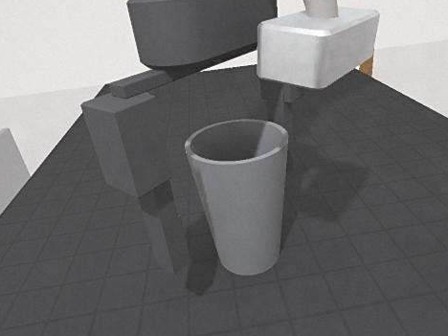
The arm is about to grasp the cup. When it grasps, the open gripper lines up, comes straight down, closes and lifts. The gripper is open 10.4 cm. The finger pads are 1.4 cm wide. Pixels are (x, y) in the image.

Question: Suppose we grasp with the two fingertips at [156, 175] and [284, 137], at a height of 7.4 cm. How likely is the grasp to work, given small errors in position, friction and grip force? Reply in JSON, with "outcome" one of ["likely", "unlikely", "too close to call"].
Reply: {"outcome": "unlikely"}
